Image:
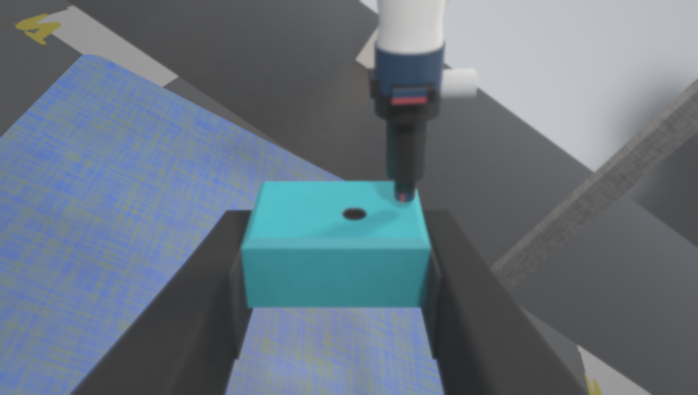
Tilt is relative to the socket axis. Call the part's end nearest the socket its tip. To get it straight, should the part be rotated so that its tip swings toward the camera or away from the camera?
Toward the camera

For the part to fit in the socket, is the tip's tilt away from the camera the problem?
Yes

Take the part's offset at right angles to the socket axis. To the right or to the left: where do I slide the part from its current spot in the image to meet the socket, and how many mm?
To the left, 10.0 mm

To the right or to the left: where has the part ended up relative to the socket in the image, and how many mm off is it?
To the right, 10.0 mm

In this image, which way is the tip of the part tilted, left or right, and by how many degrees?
Right, 2 degrees

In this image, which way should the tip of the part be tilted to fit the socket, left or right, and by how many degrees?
Left, 2 degrees

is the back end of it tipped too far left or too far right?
left

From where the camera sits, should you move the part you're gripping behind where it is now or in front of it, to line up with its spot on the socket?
In front

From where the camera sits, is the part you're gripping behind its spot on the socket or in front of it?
Behind
